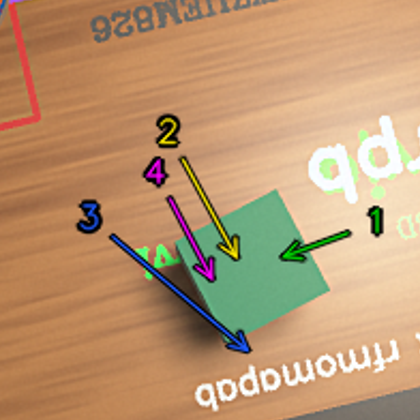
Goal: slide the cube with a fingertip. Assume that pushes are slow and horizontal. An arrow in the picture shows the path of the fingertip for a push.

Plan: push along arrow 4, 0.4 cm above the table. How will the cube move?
It slides, and turns counterclockwise by about 25° (seen from above).
